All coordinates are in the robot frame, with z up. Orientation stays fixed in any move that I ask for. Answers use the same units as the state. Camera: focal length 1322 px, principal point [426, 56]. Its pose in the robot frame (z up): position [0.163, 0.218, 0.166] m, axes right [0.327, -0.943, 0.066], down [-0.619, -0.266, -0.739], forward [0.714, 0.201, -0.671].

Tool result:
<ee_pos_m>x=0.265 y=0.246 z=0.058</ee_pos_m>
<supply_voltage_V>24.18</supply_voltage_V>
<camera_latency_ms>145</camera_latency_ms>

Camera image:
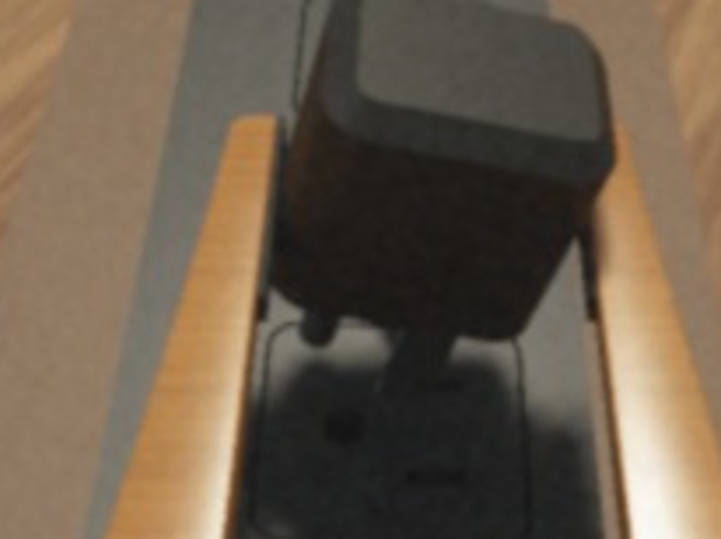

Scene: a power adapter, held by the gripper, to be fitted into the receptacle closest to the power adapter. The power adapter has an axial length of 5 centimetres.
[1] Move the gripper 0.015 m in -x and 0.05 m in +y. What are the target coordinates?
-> x=0.250 y=0.296 z=0.058
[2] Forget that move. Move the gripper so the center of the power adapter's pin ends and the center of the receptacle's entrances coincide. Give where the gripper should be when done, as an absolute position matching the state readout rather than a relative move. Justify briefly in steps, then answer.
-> Now at x=0.265 y=0.246 z=0.058
Move by x=-0.008 y=-0.007 z=-0.003
x: 0.265 - 0.008 = 0.257
y: 0.246 - 0.007 = 0.239
z: 0.058 - 0.003 = 0.055
=> x=0.257 y=0.239 z=0.055
